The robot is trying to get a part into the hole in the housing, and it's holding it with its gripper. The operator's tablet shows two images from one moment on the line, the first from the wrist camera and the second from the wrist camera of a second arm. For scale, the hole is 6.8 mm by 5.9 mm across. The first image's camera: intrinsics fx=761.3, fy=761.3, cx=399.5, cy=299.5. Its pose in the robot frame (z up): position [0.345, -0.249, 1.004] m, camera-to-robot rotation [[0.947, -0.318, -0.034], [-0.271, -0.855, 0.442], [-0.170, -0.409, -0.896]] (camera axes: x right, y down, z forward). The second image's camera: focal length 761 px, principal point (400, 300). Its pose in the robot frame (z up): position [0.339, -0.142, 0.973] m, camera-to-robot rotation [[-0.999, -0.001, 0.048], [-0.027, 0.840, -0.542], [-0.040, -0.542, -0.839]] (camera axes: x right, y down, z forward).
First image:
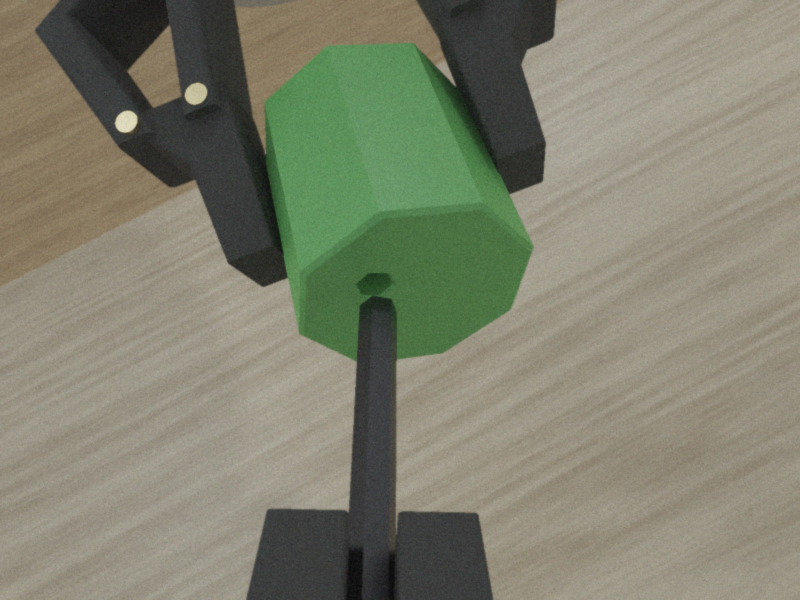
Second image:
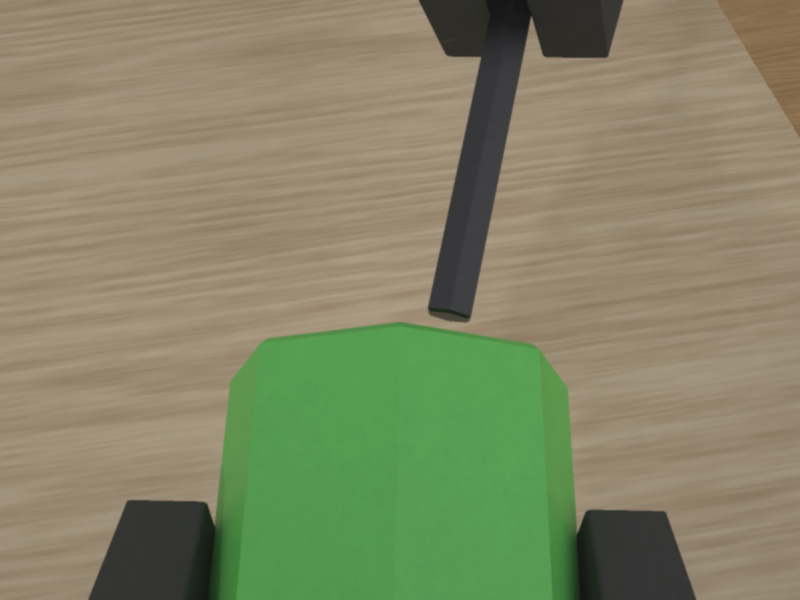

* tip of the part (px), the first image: (378, 306)
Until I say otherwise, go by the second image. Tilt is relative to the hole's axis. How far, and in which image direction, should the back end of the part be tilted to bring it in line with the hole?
12° to the left
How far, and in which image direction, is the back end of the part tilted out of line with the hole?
12° to the right
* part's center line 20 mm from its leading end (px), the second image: (478, 171)
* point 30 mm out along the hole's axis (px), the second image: (445, 161)
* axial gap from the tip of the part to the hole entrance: 5.8 mm
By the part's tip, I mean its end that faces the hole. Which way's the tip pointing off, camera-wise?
Away from the camera.
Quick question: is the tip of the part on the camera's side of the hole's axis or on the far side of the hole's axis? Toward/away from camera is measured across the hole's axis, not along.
camera's side
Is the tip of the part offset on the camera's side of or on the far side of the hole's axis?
camera's side
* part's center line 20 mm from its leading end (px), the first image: (375, 402)
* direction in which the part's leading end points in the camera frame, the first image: [0.00, -0.71, 0.71]
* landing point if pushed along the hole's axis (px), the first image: (370, 280)
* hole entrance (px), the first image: (374, 286)
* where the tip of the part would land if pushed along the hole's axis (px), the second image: (448, 360)
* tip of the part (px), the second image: (448, 317)
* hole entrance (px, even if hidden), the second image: (446, 365)
